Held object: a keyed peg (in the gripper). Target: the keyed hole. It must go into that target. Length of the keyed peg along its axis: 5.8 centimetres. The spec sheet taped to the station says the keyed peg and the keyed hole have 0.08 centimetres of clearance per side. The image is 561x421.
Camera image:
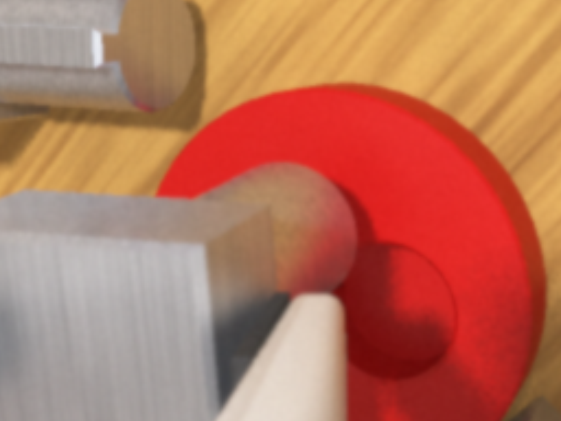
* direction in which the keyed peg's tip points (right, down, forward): [0.20, -0.24, 0.95]

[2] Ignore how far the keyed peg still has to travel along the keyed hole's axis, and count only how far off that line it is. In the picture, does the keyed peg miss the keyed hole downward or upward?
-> It misses upward in the picture.
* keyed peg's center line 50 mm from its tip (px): (116, 352)

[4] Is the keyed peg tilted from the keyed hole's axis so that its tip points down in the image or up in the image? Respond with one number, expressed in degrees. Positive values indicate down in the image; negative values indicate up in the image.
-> -4
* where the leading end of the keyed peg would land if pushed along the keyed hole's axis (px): (323, 215)
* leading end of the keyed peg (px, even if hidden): (290, 230)
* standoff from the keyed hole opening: 13 mm

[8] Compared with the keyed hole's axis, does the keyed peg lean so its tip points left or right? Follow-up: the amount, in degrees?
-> left, 2°
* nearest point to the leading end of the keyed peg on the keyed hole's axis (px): (357, 337)

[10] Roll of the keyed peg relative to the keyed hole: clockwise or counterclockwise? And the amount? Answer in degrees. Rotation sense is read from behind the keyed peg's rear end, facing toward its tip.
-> counterclockwise, 23°

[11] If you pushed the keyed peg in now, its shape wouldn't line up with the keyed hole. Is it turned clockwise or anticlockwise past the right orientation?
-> It's turned anticlockwise past it.
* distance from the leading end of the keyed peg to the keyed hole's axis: 22 mm
